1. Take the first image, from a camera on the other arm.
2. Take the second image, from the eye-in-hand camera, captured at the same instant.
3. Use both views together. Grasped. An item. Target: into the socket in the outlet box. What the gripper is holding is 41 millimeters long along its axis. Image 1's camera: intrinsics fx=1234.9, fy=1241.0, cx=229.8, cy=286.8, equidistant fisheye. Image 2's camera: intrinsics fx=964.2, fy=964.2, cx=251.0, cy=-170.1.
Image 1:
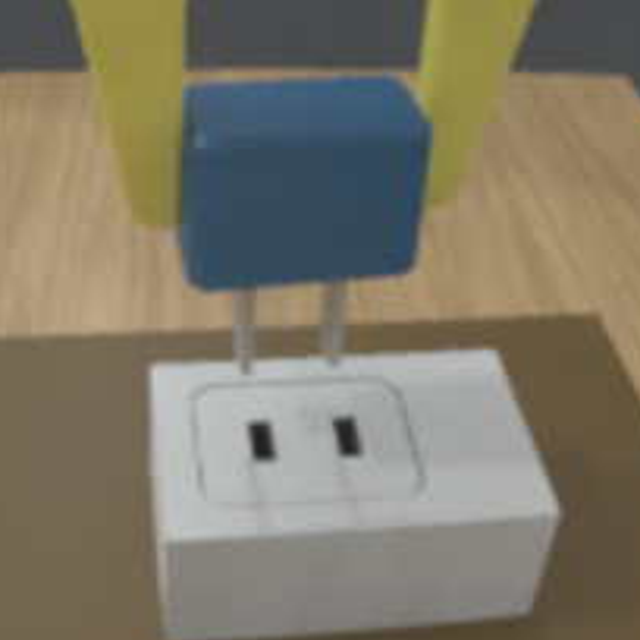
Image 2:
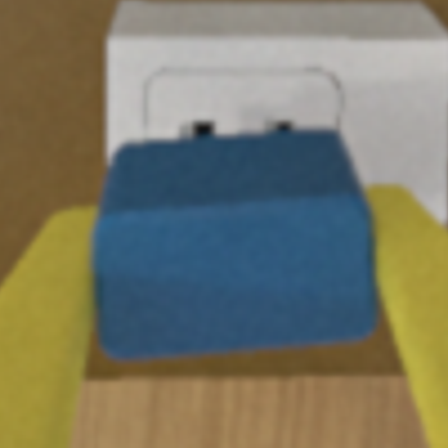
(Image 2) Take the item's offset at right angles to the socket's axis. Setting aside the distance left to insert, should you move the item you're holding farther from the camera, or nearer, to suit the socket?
Farther
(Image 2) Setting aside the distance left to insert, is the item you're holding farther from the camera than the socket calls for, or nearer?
Nearer
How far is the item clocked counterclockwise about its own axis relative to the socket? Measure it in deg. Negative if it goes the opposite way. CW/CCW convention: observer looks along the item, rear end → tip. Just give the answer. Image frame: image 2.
4
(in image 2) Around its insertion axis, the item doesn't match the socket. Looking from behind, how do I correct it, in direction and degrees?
Clockwise by 4°
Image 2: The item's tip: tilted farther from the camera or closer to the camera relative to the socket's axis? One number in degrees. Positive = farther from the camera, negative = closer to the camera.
1
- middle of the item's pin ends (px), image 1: (286,359)
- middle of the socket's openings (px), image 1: (304,438)
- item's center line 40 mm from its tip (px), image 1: (303,109)
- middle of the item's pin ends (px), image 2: (227,140)
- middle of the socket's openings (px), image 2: (241,147)
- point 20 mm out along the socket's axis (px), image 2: (247,205)
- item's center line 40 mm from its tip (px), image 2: (236,279)
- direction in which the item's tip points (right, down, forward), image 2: [-0.05, -0.06, 1.00]
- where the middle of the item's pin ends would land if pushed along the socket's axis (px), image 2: (226,114)
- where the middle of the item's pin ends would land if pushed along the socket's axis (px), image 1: (281,414)
